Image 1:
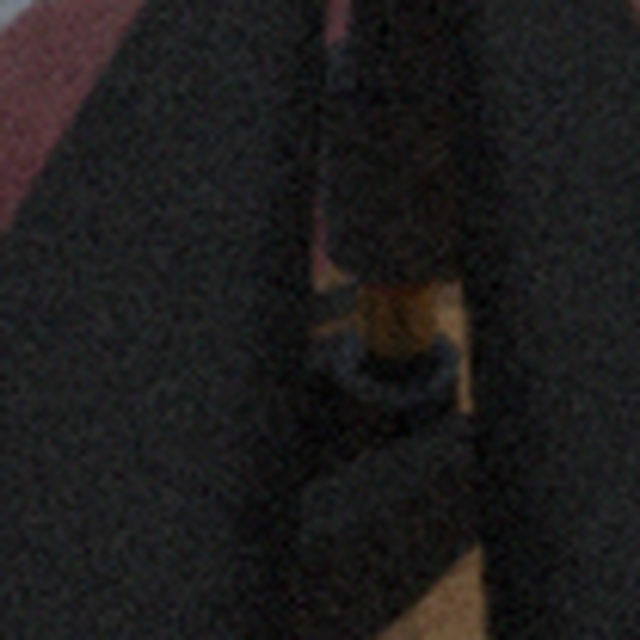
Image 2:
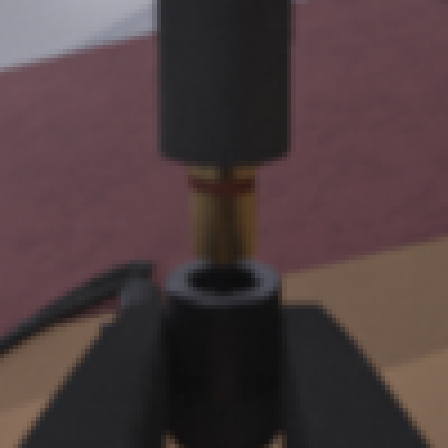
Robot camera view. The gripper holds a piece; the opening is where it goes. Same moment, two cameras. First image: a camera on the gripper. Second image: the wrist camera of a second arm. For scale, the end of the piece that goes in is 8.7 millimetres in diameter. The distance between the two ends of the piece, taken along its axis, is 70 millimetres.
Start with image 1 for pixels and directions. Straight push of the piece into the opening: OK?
Yes. It's lined up and straight, so slide it straight in.
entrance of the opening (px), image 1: (397, 358)
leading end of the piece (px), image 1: (397, 335)
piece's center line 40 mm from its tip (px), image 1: (397, 39)
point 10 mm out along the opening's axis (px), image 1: (397, 294)
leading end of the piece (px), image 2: (223, 252)
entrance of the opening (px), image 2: (224, 278)
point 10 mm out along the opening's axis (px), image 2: (224, 206)
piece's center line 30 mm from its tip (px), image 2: (223, 21)
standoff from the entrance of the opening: 4 mm
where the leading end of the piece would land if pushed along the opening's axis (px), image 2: (223, 278)
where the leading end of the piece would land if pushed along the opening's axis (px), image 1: (397, 358)
